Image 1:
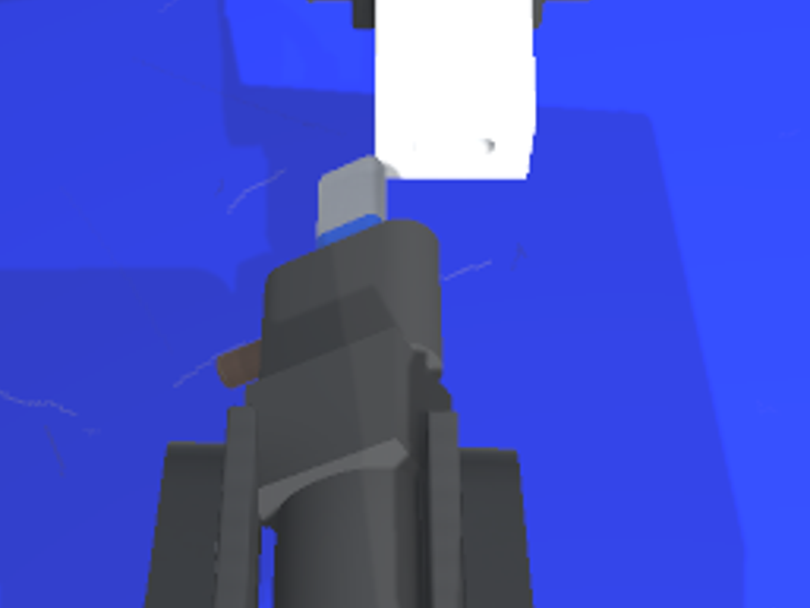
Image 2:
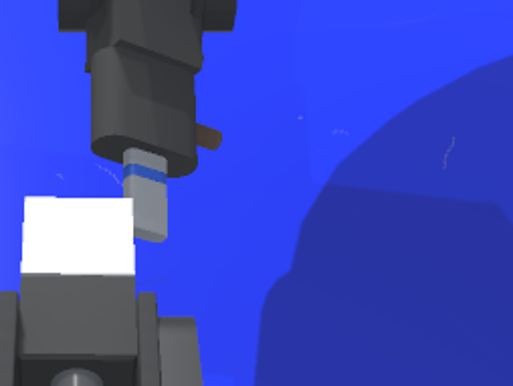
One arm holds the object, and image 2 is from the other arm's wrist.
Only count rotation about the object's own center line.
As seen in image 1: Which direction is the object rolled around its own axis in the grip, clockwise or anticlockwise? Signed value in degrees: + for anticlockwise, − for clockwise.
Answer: 31
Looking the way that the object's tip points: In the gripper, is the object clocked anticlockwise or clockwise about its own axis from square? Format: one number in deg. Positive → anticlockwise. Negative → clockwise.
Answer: 31
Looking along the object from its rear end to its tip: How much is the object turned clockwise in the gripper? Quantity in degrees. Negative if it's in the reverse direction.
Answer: -31
